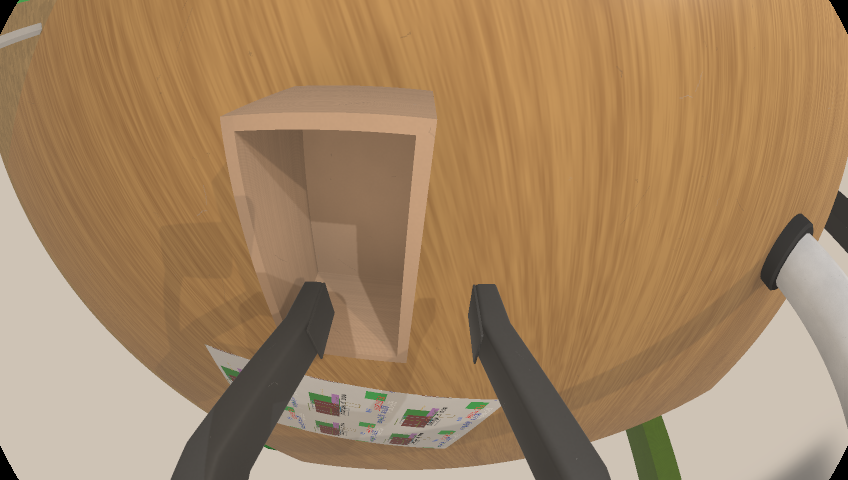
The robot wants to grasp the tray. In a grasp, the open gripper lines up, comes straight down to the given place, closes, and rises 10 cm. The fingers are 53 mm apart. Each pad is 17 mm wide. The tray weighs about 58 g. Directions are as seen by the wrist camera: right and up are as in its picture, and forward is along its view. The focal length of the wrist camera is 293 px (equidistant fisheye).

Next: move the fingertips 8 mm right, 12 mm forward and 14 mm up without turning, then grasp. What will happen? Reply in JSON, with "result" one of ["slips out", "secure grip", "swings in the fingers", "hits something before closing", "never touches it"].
{"result": "secure grip"}

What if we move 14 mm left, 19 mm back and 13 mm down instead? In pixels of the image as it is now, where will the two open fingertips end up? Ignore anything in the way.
(278, 342) and (434, 352)

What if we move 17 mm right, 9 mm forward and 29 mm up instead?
(377, 222) and (508, 222)

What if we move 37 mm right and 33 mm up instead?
(427, 209) and (562, 212)
